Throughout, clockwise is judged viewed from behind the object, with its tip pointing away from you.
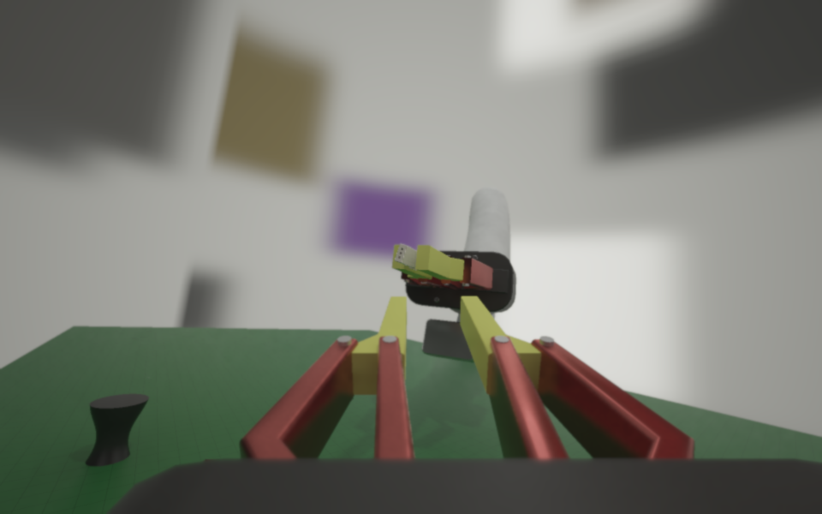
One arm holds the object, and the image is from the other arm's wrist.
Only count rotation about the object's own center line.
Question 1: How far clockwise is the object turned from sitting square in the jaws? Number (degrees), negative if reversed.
-13.6
